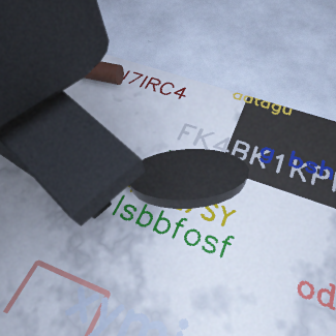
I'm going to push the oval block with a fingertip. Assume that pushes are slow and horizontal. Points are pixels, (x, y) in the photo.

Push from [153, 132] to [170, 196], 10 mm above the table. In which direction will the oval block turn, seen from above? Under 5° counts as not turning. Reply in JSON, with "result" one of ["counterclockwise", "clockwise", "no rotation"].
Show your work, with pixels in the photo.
In the photo, it goes mostly down.
The center of mass is at [188, 178].
The push's line passes left of the center of mass.
Pushing down, left of the center of mass, turns it counterclockwise.
Answer: {"result": "counterclockwise"}
